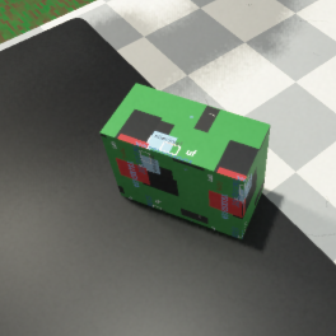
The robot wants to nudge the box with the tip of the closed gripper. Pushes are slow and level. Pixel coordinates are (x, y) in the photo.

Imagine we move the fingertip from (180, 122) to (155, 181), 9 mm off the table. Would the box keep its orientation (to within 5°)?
No.

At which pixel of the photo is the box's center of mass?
(189, 162)

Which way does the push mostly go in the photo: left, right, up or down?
down
